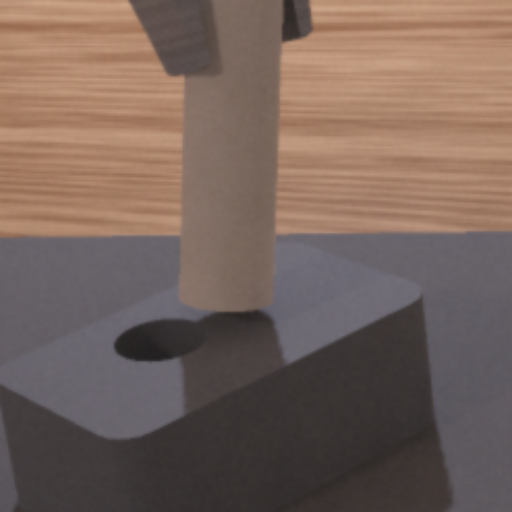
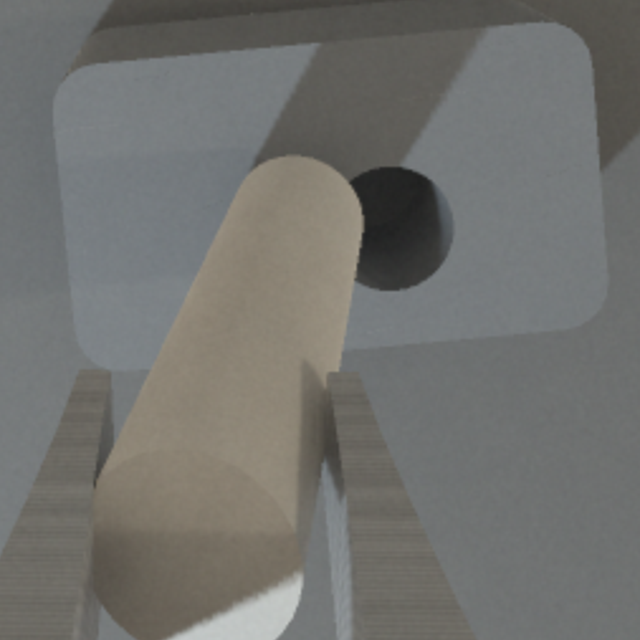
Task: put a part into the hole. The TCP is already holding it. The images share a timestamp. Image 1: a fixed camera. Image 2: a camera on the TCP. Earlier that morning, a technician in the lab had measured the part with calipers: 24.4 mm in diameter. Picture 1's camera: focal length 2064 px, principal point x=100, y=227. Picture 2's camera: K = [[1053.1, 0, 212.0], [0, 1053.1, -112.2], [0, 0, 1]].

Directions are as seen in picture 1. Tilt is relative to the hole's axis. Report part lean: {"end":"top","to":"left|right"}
{"end":"top","to":"right"}
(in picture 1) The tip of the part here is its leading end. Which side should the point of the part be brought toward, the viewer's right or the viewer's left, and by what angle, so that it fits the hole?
The viewer's right, 9°
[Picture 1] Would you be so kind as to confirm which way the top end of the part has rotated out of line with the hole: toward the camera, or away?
Away
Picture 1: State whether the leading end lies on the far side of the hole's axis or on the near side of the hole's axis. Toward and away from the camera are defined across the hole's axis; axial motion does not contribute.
far side
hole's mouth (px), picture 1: x=160, y=339
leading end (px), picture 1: x=226, y=299
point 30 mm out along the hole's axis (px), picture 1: x=144, y=234
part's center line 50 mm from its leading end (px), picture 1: x=231, y=110
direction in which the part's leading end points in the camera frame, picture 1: [-0.01, 0.97, 0.23]
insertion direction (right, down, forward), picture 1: [0.15, 0.91, 0.38]
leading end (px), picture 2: x=297, y=218
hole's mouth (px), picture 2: x=390, y=228
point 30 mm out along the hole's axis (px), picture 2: x=422, y=297
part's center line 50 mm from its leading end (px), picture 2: x=250, y=364
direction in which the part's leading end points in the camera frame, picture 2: [0.21, -0.11, 0.97]
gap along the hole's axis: 0.0063 m
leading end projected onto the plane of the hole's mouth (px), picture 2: x=294, y=206
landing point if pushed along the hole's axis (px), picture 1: x=229, y=320
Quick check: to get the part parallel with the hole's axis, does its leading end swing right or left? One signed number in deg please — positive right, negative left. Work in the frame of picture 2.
-13
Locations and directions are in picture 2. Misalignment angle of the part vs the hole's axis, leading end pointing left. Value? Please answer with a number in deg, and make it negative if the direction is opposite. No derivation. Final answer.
-13
